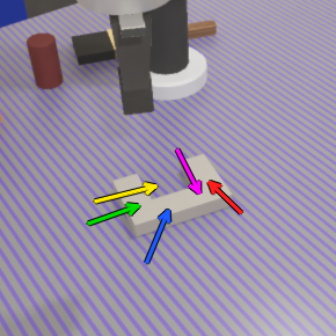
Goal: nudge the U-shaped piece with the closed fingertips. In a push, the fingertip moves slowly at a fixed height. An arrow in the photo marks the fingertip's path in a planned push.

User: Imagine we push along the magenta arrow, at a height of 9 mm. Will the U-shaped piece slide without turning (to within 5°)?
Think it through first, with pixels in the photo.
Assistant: The push goes from [177, 150] to [198, 192].
In the photo, it goes mostly down.
The center of mass is at [173, 196].
The push's line passes right of the center of mass.
Pushing down, right of the center of mass, turns it clockwise.
Answer: No
